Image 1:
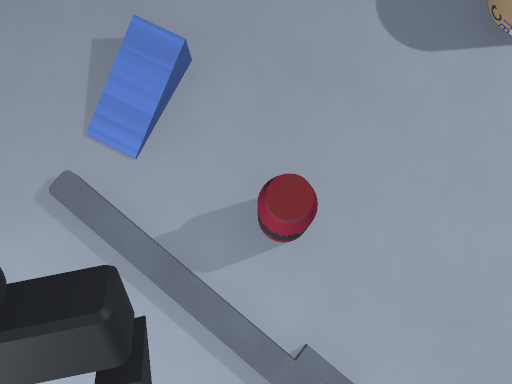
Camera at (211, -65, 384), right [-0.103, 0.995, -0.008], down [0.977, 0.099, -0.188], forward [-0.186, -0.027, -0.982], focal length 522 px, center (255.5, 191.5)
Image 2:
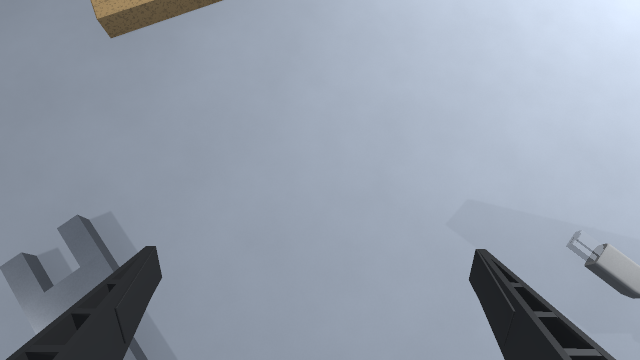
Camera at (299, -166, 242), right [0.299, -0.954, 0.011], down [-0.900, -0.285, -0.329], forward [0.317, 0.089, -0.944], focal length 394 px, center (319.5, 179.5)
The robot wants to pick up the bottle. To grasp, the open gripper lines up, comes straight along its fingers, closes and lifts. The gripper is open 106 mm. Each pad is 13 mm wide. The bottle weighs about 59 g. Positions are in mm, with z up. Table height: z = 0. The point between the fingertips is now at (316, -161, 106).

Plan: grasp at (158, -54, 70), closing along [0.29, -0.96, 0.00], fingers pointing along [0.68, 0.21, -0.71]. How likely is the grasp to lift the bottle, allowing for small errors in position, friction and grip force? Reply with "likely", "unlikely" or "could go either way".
likely
